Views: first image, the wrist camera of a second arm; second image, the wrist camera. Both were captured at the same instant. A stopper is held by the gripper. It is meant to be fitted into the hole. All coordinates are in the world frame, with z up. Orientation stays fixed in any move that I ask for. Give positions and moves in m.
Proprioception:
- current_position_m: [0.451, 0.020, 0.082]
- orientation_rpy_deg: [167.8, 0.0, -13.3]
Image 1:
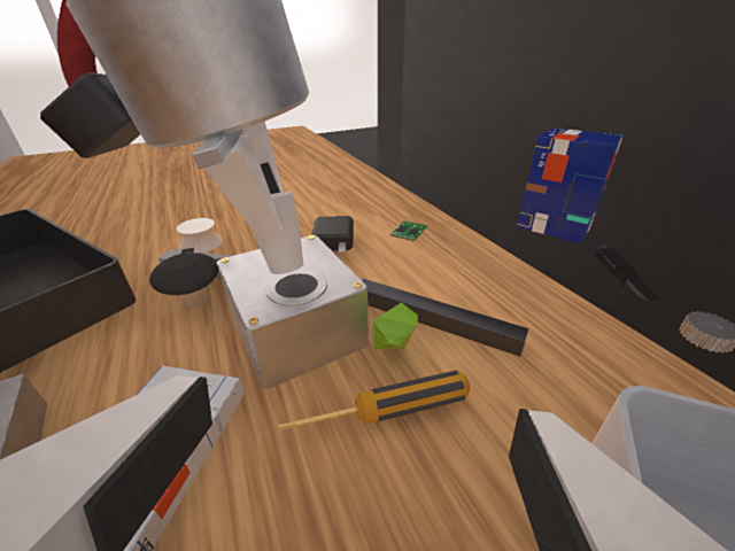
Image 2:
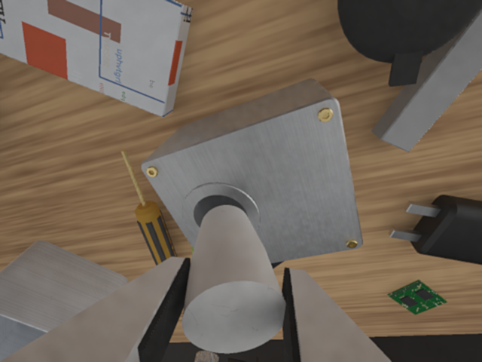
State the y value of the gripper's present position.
0.020 m

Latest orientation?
[167.8, 0.0, -13.3]

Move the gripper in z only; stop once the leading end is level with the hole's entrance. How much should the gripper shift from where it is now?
[0.000, 0.000, -0.011]
